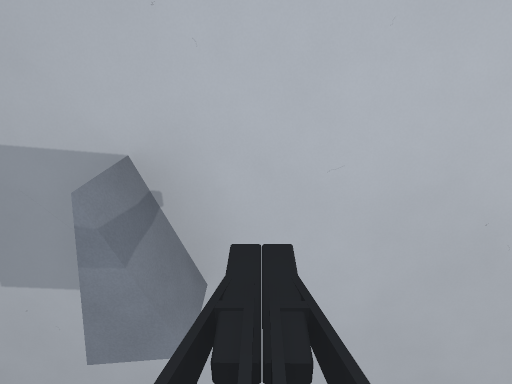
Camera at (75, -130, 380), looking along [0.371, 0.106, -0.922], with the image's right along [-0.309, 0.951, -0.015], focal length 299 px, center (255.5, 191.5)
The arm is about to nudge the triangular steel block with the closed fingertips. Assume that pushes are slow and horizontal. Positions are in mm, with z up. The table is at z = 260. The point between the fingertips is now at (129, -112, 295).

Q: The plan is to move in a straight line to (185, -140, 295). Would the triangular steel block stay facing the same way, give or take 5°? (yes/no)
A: no

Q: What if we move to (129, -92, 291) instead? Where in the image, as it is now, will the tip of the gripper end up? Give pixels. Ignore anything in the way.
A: (313, 260)

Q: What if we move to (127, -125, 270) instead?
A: (232, 204)

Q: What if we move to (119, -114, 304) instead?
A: (266, 240)

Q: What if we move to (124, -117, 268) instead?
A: (253, 202)
